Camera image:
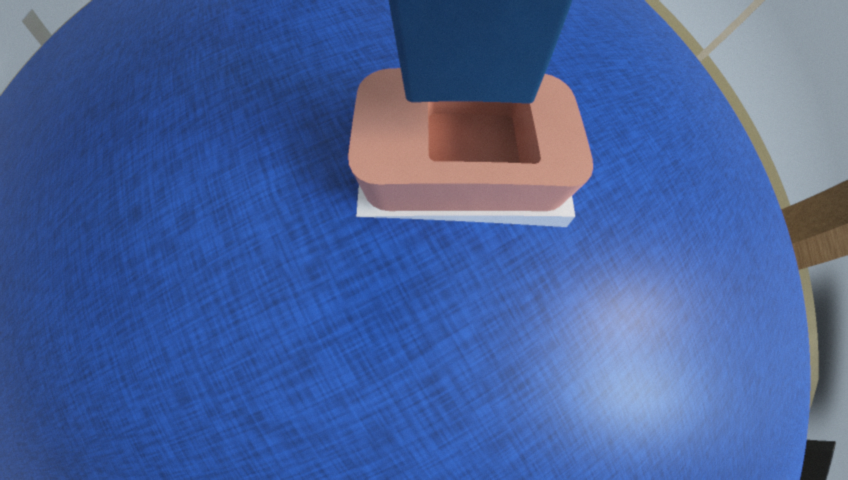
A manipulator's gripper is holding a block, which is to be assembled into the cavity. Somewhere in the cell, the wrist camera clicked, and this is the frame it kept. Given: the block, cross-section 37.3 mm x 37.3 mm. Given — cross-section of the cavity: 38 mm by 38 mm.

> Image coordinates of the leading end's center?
[467, 57]

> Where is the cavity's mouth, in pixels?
[482, 115]

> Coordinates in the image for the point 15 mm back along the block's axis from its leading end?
[469, 20]

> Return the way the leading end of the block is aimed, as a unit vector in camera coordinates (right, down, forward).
[0.06, 0.22, 0.97]

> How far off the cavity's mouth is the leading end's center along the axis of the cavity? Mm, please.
20.1 mm

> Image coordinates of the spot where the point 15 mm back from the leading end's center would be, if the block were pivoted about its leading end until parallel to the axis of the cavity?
[471, 19]

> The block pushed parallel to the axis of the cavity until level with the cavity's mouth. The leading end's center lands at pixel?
[462, 97]

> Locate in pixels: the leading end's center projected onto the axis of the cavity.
[491, 76]

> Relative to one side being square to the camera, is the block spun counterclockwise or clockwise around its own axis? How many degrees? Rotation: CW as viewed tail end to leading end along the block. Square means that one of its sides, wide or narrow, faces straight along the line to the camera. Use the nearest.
7° counterclockwise

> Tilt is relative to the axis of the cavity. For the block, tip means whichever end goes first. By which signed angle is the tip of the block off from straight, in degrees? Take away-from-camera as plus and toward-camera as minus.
+2°

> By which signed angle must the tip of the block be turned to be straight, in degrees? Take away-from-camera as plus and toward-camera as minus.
-2°

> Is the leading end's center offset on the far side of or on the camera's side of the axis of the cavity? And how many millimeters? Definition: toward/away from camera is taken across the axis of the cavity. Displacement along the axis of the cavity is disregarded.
6.9 mm to the far side

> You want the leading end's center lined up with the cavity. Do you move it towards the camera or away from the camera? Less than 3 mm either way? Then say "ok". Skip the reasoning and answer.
towards
